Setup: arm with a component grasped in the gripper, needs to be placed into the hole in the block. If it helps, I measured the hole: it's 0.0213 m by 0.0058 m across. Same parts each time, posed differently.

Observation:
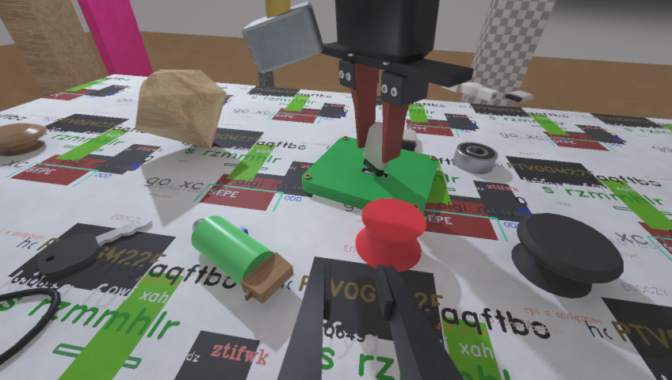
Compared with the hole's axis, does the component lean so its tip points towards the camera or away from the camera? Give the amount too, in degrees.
2 degrees towards
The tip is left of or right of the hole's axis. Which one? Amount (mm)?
2 mm left
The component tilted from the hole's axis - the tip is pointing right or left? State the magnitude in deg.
6 degrees left
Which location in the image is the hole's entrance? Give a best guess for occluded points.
(374,172)
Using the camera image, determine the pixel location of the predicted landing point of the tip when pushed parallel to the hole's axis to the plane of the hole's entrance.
(372,171)
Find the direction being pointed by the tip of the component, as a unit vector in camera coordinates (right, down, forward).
[-0.14, 0.81, 0.57]

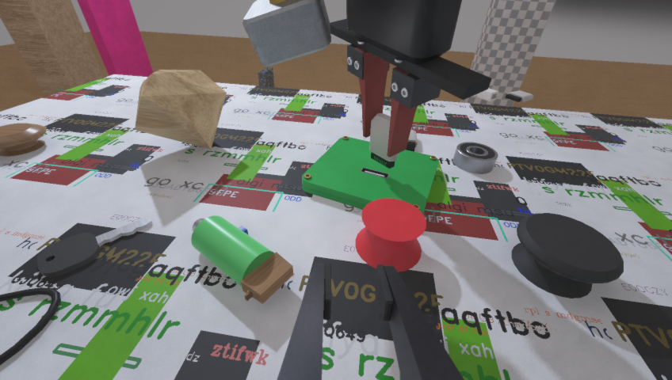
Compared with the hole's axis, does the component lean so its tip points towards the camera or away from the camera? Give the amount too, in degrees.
1 degree away
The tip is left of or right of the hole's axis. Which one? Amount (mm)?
5 mm right
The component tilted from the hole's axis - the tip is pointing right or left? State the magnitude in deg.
2 degrees right
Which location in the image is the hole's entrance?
(374,172)
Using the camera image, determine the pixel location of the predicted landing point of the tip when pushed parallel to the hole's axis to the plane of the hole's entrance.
(380,173)
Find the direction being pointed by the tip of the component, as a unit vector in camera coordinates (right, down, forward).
[0.01, 0.80, 0.61]

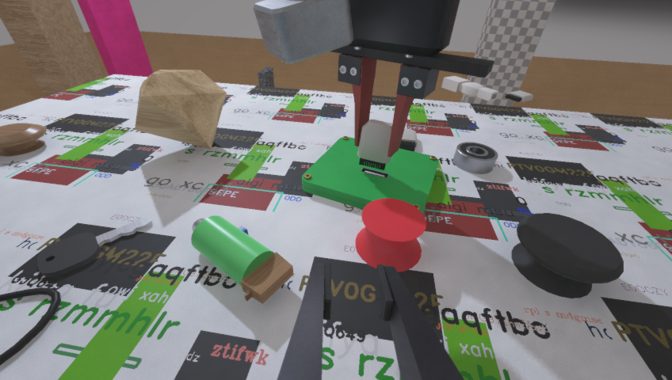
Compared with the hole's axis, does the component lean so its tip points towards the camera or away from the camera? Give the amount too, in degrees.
1 degree away
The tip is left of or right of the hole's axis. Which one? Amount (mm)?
3 mm left
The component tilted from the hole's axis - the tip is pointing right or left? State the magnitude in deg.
4 degrees left
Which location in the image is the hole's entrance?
(374,172)
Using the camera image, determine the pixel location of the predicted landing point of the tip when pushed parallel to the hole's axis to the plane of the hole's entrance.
(371,171)
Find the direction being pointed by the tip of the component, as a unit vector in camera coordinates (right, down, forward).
[-0.10, 0.78, 0.61]

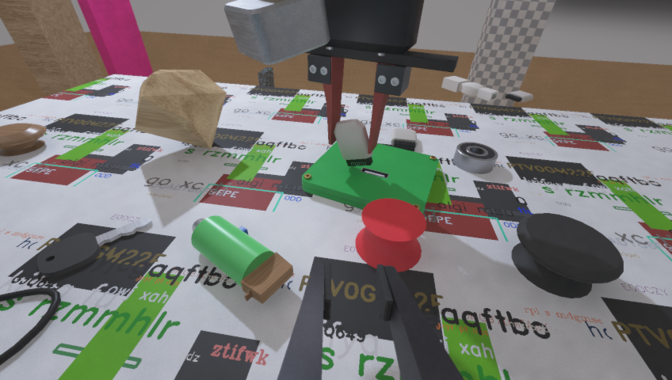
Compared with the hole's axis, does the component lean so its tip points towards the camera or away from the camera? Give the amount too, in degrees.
3 degrees towards
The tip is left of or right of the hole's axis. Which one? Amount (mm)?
12 mm left
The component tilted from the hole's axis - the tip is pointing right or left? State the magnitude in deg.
21 degrees right
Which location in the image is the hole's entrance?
(374,172)
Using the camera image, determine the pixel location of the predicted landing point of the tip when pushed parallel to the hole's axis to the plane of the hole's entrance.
(359,169)
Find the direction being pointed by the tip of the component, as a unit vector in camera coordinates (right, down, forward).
[0.32, 0.82, 0.48]
